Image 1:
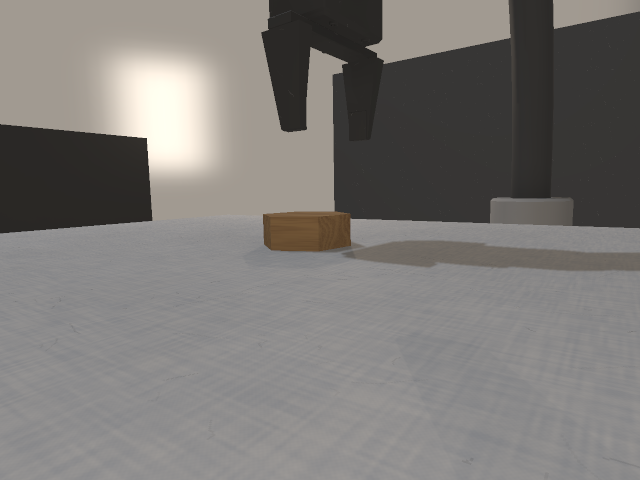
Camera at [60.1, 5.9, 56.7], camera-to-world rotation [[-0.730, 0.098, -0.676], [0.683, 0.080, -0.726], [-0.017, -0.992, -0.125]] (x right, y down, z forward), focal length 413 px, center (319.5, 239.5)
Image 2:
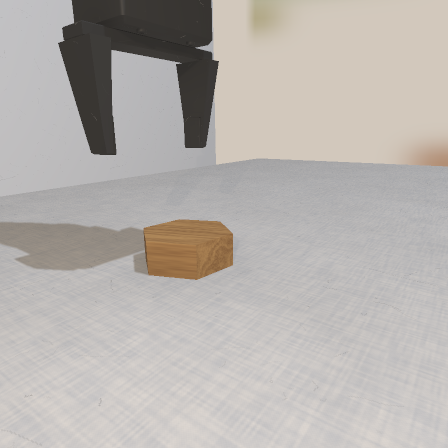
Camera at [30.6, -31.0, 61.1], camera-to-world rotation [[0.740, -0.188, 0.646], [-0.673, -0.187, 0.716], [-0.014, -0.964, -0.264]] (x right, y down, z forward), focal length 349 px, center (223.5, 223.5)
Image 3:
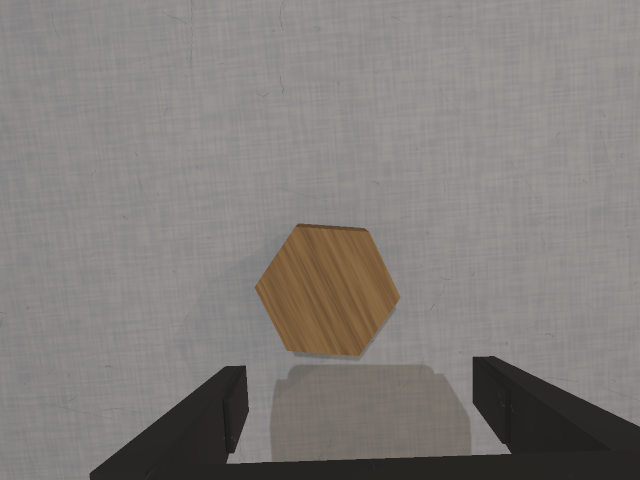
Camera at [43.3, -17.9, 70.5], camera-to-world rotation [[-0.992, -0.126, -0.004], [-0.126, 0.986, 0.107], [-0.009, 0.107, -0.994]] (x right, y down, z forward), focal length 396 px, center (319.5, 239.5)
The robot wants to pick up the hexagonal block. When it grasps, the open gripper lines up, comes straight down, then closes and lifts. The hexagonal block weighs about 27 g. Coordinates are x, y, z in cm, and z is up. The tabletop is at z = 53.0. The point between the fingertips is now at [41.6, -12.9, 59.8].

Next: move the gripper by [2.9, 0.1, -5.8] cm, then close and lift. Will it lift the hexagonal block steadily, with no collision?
No
